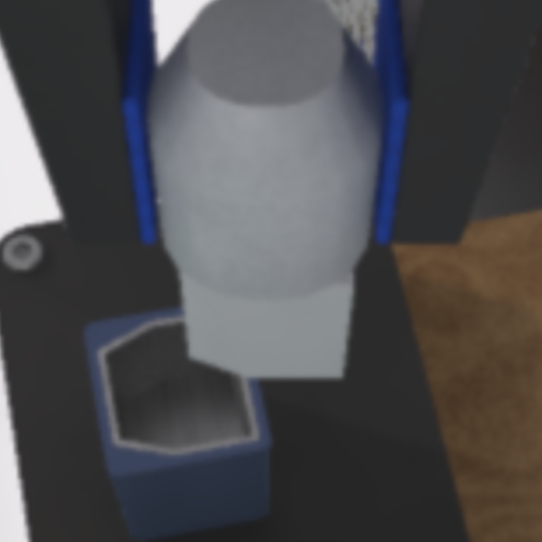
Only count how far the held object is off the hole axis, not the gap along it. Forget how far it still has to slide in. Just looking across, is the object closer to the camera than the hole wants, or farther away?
closer
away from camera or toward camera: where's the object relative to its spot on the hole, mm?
toward camera, 2.3 mm
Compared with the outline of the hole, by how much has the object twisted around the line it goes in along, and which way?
Clockwise, 11°.
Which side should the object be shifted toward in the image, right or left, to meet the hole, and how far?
Left, 10.1 mm
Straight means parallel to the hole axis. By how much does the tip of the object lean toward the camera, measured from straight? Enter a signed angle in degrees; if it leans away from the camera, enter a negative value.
6°
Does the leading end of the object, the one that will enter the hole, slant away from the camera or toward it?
toward
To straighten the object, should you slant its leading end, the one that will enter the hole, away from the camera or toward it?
away
